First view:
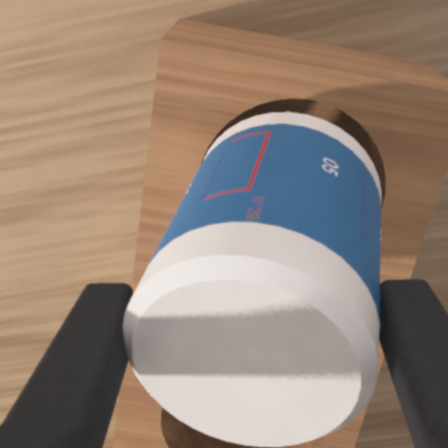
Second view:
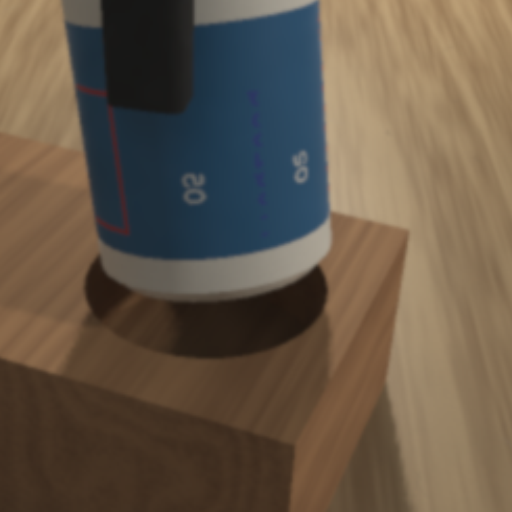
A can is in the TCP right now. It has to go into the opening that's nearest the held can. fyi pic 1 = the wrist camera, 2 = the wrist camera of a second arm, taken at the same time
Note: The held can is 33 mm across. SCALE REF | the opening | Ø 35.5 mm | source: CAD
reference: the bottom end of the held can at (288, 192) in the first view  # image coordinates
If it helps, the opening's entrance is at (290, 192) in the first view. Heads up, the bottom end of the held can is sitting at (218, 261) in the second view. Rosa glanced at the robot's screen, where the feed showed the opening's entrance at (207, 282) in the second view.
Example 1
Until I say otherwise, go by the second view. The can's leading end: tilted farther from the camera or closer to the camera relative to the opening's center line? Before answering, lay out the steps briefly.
If it were straight, the can would be seen about 57° from end-on
It's seen about 69° from end-on
Its rear end leans 69 - 57 = 12° farther from the camera, so its leading end points closer to the camera
So: Closer
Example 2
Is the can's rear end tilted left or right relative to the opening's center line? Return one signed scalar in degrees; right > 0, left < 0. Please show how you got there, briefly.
Leading end at (218, 261)
30 mm back along its center line: (196, 48)
If it were straight, that would be at (223, 62)
The difference has a component of 27.7 px left
At about 7.74 px/mm, that's 27.7 / 7.74 = 3.6 mm
Its rear end leans asin(3.6 / 30) = 7° that way, so its leading end points right
So: -7
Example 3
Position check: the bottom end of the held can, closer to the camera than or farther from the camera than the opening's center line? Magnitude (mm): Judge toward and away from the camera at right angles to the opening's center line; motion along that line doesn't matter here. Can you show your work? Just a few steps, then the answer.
The second view: leading end at (218, 261), opening at (207, 282)
The first view: leading end at (288, 192), opening at (290, 192)
Let g be the gap along the axis, d the offset away from the second view's camera, and s the offset to the right in the second view
s ≈ 1.5 mm
In the second view it looks 3.2 mm out along the axis: 0.82 g + 0.57 d = 3.2
In the first view it looks -0.4 mm across the axis (right is positive): -1.0 d - 0.04 s = -0.4
Solving: g = 3.7 mm, d = 0.3 mm
So: 0.3 mm farther
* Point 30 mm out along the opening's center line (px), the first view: (303, 267)
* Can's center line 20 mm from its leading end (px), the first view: (272, 256)
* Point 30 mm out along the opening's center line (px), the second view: (210, 89)
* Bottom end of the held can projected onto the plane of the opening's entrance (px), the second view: (217, 282)
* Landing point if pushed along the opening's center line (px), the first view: (287, 185)
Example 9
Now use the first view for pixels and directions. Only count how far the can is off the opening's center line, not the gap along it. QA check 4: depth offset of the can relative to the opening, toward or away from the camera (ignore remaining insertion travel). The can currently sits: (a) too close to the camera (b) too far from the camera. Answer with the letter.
a
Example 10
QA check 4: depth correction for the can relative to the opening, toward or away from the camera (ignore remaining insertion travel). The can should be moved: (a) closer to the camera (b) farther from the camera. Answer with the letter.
b
